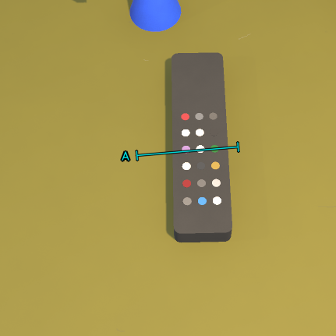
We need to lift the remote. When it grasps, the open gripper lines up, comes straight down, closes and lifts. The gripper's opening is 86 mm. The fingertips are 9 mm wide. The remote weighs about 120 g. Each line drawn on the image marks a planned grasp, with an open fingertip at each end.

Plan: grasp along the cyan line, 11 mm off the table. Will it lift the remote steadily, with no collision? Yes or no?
Yes
